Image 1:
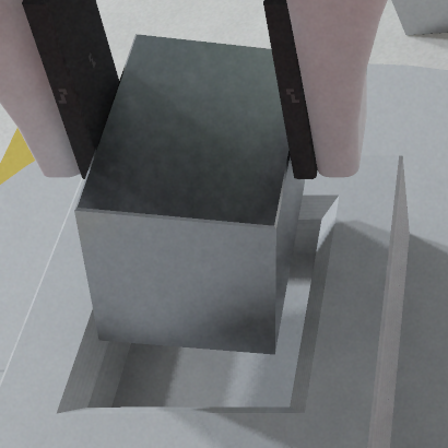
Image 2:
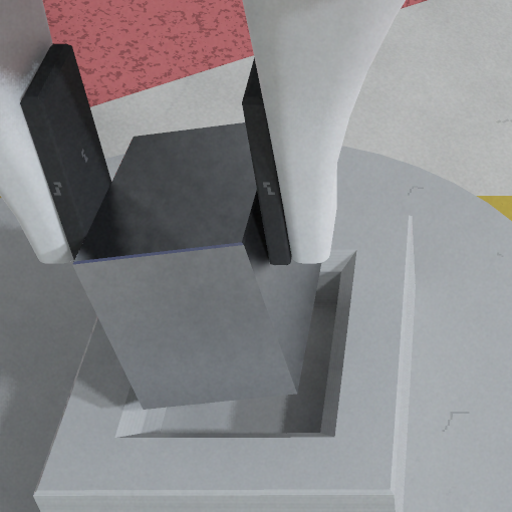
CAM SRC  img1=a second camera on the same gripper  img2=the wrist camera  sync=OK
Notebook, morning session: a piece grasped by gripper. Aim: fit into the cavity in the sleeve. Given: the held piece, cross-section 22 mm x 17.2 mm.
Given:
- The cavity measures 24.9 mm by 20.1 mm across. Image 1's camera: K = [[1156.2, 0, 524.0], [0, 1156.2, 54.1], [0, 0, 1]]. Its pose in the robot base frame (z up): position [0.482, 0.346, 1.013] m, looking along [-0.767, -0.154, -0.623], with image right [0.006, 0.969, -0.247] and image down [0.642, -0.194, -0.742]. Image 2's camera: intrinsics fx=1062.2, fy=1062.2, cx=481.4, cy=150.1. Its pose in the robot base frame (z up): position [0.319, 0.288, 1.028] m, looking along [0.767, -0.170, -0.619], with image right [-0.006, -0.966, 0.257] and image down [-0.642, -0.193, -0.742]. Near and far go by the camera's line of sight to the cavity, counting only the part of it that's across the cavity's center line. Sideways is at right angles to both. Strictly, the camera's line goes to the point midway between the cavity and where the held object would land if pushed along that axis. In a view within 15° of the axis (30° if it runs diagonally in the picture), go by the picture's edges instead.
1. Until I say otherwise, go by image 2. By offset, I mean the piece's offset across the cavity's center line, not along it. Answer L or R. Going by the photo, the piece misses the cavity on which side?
L

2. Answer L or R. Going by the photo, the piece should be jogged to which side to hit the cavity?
R

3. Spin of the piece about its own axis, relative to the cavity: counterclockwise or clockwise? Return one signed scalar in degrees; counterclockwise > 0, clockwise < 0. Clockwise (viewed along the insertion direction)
0

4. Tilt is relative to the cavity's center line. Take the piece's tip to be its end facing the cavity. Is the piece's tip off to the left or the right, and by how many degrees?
The right, 7°

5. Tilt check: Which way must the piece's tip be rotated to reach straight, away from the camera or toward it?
The tip must be rotated 7° away from the camera.

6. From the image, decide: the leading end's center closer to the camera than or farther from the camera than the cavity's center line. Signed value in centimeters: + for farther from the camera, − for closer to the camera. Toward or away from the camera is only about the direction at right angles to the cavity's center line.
-0.21

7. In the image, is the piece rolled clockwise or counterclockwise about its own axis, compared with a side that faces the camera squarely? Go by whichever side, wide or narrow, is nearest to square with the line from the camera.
Clockwise
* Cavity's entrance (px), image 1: (210, 294)
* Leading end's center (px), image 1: (209, 257)
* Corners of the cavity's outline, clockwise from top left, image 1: (144, 207), (319, 207), (287, 395), (82, 395)
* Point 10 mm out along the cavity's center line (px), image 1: (193, 231)
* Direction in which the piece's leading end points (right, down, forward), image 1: [-0.16, 0.70, 0.69]
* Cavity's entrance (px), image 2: (246, 335)
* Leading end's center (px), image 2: (239, 330)
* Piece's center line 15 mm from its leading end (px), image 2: (201, 231)
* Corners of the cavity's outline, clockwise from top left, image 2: (184, 260), (340, 260), (318, 422), (137, 422)
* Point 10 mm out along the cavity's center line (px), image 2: (234, 278)
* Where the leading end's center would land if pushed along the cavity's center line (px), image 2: (243, 349)
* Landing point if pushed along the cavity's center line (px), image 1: (214, 278)
